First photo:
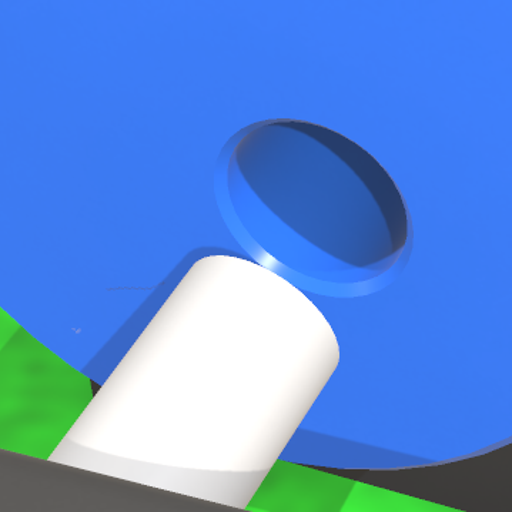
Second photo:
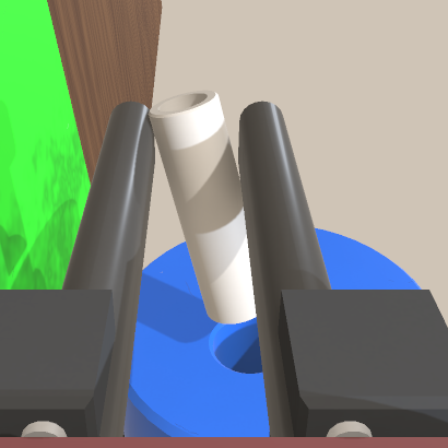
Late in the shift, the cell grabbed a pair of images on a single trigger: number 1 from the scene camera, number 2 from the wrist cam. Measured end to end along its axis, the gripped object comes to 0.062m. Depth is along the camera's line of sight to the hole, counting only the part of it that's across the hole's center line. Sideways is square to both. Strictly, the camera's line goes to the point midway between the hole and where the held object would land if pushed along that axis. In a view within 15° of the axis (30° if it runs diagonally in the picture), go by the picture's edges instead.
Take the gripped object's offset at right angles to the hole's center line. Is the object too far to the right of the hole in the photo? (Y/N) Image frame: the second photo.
N

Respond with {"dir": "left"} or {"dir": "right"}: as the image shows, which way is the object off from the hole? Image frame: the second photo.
{"dir": "left"}

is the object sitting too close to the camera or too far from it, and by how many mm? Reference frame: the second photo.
too close to the camera, 1 mm

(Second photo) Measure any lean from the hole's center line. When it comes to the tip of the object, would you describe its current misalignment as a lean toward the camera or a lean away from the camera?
Toward

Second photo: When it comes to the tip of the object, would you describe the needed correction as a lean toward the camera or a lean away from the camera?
Away

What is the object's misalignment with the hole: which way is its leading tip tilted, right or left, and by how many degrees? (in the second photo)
Right, 10.6 degrees

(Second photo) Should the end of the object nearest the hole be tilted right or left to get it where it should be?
left

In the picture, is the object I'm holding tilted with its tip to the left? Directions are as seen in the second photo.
No
